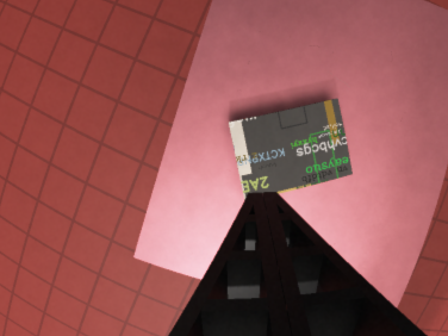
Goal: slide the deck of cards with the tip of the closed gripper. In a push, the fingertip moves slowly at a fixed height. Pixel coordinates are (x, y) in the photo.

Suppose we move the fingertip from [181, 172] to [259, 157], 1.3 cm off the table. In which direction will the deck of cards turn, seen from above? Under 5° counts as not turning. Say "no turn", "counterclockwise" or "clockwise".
no turn

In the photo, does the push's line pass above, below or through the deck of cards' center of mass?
Through it

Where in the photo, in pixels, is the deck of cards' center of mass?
[290, 148]

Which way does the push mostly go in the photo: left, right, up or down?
right
